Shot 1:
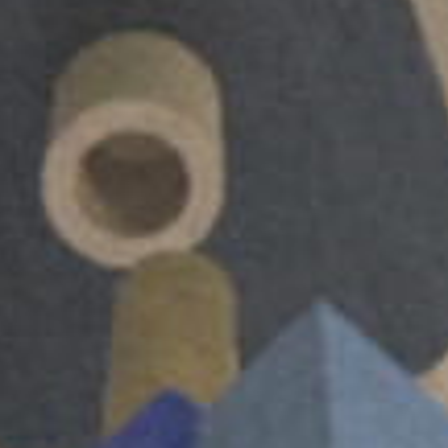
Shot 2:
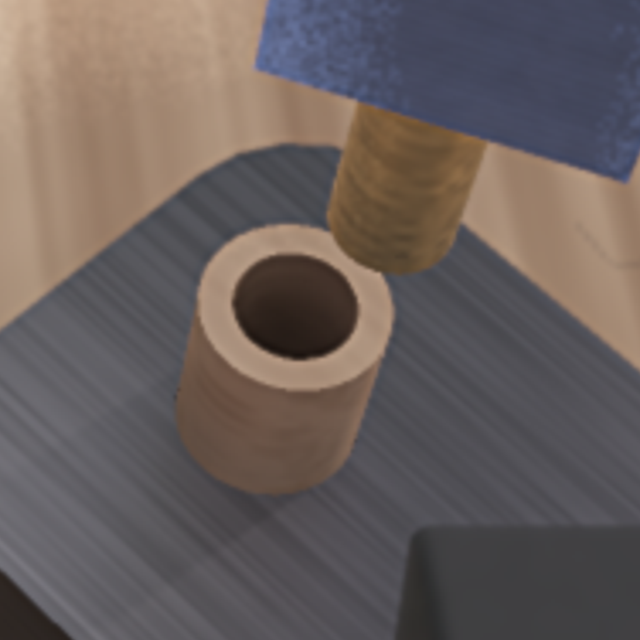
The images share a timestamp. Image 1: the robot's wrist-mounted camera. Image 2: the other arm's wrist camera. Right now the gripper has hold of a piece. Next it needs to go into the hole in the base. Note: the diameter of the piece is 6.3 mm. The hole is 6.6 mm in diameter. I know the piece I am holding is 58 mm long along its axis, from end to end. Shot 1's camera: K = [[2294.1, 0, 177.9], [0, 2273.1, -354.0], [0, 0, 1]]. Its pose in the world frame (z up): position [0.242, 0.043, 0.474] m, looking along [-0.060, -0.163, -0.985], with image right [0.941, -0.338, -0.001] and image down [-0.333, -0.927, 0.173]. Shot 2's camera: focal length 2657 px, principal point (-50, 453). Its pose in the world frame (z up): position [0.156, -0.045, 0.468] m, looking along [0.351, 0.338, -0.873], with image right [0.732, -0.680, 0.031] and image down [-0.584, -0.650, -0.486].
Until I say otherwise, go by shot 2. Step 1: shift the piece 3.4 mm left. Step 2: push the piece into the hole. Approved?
Yes. It's already straight, so go ahead.
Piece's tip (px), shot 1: (174, 304)
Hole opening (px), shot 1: (132, 184)
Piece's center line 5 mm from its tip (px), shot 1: (172, 351)
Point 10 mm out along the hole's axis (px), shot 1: (128, 261)
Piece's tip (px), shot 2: (392, 219)
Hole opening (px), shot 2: (295, 306)
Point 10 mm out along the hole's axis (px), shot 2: (325, 196)
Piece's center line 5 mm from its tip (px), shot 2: (410, 162)
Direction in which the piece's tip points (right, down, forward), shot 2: [-0.02, 0.46, 0.89]
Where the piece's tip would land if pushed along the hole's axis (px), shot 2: (358, 328)
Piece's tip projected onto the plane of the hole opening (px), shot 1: (175, 224)
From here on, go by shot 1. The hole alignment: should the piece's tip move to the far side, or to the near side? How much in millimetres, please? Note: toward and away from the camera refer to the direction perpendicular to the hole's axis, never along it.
Near side, 2.4 mm
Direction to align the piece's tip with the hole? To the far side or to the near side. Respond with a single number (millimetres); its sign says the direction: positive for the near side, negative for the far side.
2.4
